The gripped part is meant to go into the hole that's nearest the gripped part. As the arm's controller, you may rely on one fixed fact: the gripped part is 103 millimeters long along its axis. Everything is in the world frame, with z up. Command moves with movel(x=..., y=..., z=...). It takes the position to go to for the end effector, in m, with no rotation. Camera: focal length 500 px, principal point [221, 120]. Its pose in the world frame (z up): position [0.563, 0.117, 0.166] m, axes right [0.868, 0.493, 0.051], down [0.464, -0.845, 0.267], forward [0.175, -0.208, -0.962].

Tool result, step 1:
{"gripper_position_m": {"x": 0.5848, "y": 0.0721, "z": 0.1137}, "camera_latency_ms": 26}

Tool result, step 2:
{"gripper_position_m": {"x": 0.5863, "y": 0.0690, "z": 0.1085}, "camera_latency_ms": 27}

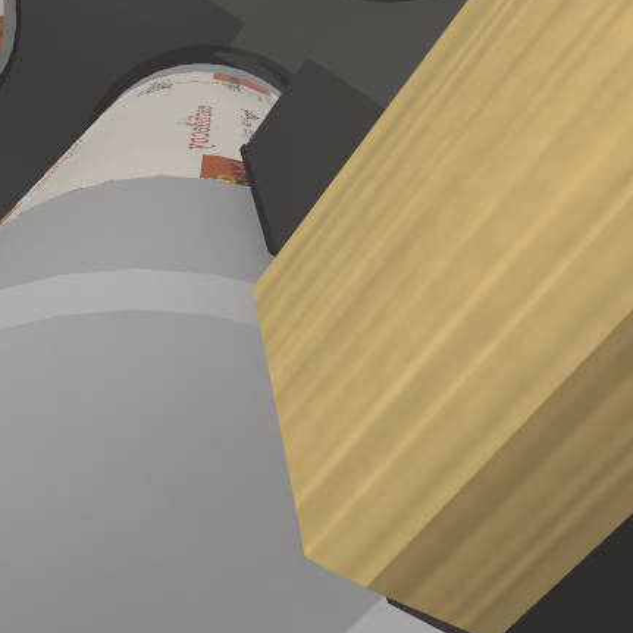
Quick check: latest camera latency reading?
27 ms
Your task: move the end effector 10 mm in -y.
movel(x=0.5863, y=0.0590, z=0.1085)
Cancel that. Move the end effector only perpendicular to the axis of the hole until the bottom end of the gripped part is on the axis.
movel(x=0.5884, y=0.0689, z=0.1085)
